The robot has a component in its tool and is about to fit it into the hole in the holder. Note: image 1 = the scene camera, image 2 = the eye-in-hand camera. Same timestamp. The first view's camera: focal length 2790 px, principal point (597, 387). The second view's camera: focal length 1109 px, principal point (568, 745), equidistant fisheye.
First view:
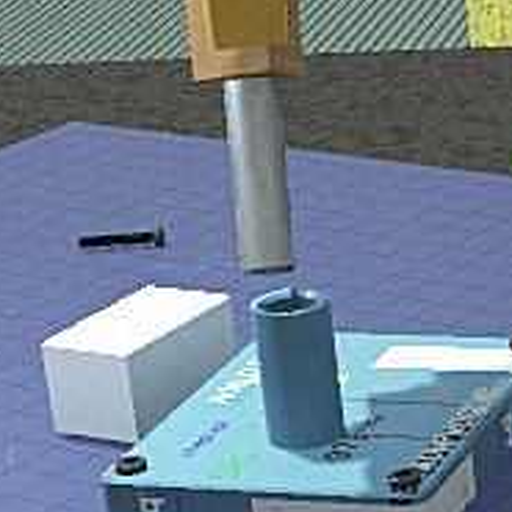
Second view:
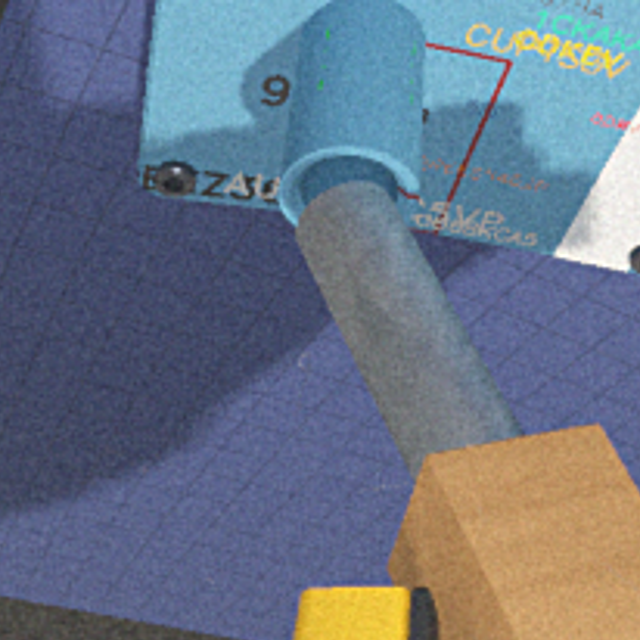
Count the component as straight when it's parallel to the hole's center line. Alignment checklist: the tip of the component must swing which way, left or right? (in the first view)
right
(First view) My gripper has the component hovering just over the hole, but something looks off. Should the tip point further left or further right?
Further right.
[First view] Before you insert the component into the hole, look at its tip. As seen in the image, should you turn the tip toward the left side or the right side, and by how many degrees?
The right side, 2 degrees
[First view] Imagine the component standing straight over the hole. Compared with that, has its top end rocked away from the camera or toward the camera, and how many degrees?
Away from the camera, 22 degrees.
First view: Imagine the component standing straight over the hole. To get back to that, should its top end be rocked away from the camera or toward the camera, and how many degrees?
Toward the camera, 22 degrees.
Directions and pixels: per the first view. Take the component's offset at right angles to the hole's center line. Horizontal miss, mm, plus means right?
-3 mm
